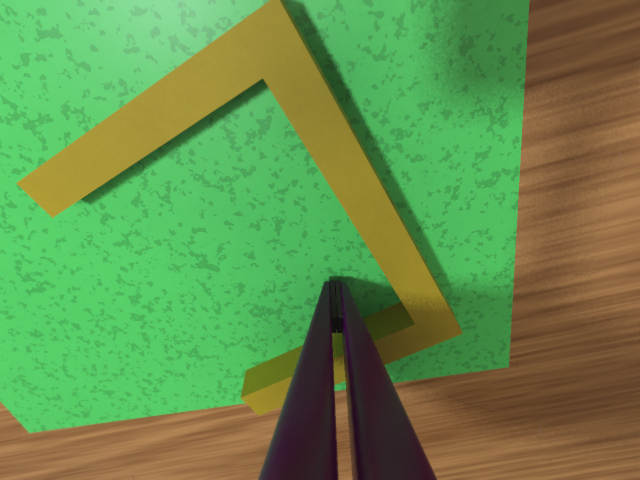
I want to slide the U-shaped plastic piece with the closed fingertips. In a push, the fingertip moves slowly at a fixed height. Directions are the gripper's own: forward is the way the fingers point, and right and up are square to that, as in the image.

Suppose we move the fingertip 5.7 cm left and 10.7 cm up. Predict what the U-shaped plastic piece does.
It slides along with almost no turn.

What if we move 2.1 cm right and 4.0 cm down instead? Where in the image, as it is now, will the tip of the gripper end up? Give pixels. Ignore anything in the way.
[371, 352]

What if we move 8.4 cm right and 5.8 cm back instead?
[589, 395]
